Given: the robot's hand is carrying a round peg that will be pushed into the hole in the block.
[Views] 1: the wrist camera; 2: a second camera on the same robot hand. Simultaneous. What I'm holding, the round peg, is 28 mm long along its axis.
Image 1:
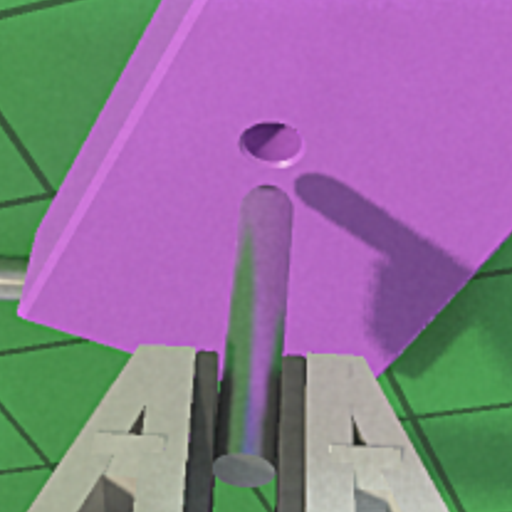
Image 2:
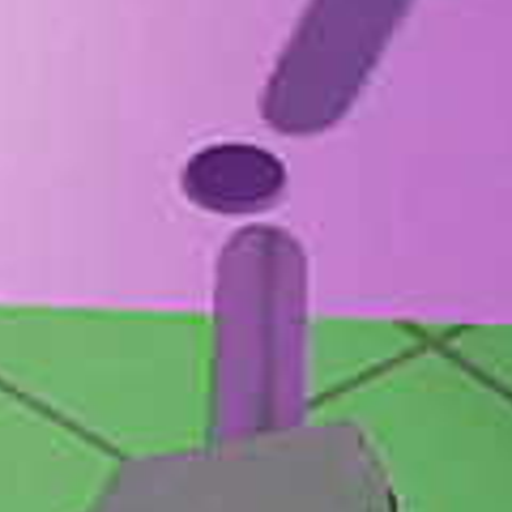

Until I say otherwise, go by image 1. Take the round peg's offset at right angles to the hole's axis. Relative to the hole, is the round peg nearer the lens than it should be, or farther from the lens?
Farther

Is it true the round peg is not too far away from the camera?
No

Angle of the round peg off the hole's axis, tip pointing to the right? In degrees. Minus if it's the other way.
0
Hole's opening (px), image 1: [272, 145]
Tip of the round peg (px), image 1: [268, 191]
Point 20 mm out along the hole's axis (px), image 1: [256, 328]
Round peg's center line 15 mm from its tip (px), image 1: [255, 330]
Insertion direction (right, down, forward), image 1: [0.09, -0.67, 0.74]
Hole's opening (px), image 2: [235, 179]
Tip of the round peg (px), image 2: [263, 233]
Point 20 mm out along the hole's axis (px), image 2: [218, 502]
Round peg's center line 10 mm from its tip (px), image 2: [256, 392]
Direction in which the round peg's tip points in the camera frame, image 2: [0.04, -0.70, 0.72]
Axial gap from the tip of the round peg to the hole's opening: 4.0 mm
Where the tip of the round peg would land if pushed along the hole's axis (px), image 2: [265, 174]
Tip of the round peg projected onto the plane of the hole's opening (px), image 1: [271, 158]

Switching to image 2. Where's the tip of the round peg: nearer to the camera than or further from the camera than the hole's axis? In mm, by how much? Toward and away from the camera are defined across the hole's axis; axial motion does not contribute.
0.6 mm nearer

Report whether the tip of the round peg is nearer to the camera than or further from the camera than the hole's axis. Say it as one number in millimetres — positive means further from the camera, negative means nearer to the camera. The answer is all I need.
-0.6
